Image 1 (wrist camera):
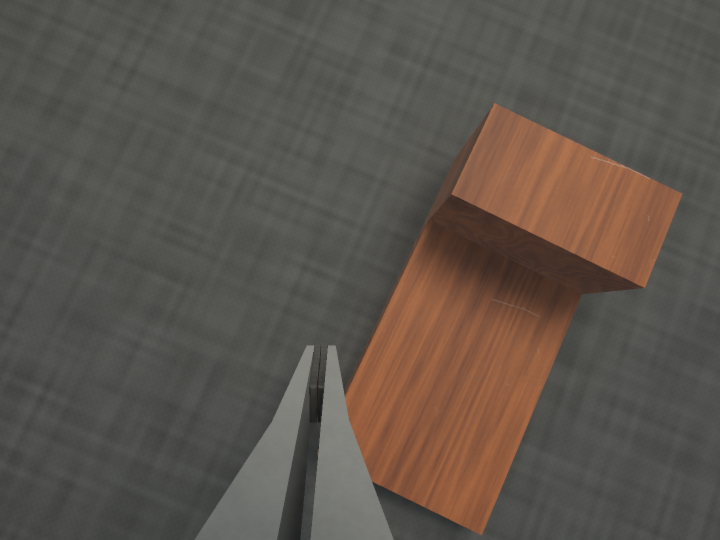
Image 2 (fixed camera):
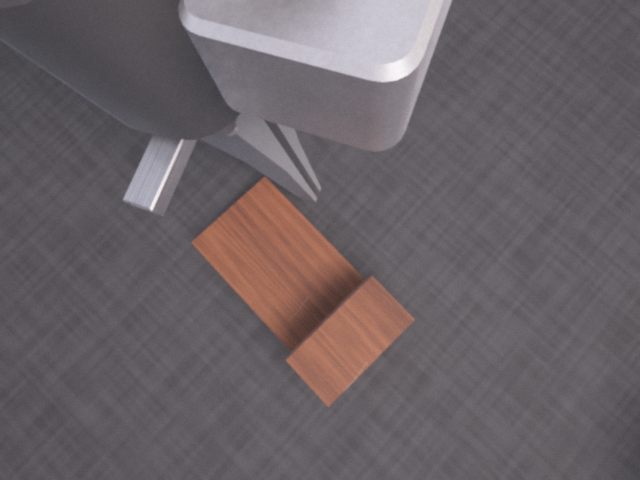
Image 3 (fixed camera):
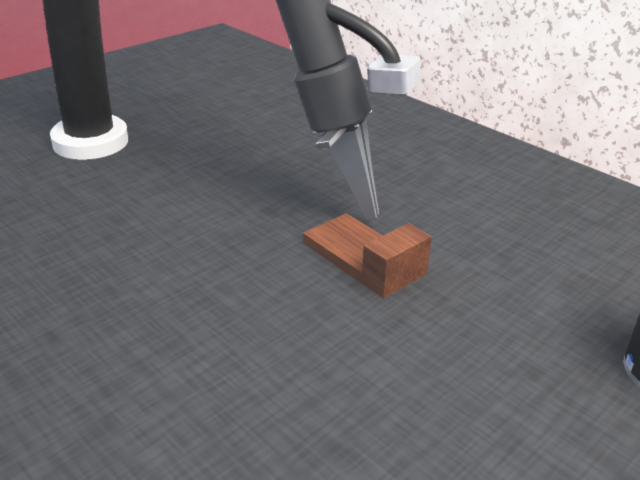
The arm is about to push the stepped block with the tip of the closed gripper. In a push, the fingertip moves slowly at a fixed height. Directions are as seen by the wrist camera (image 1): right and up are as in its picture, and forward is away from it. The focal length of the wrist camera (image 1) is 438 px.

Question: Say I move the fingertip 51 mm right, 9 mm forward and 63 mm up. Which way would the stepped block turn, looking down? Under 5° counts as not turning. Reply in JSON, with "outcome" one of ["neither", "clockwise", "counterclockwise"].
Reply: {"outcome": "clockwise"}
